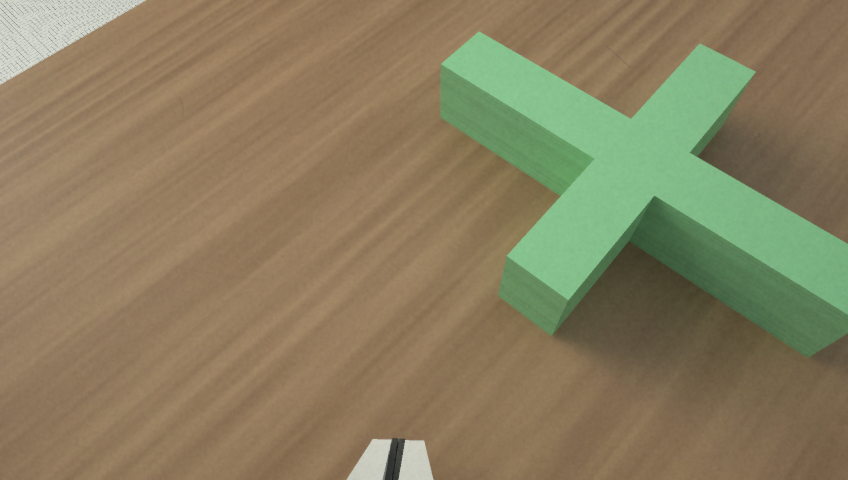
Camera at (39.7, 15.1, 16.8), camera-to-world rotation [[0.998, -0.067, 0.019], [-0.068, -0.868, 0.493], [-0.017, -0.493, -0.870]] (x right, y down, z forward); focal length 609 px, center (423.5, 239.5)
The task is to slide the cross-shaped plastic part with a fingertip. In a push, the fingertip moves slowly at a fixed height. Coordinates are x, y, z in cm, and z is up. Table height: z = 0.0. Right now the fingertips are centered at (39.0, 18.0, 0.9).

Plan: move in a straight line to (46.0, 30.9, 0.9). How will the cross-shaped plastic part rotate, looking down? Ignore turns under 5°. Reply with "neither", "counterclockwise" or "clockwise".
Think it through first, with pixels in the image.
The push goes from (398, 453) to (577, 63).
In the image, it goes mostly up.
The center of mass is at (629, 181). Projected to the push's height, it's at (626, 189).
The push's line passes left of the center of mass.
Pushing up, left of the center of mass, turns it clockwise.
Answer: clockwise

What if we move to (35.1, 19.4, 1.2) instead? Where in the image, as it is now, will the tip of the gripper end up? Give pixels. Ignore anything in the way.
(242, 405)
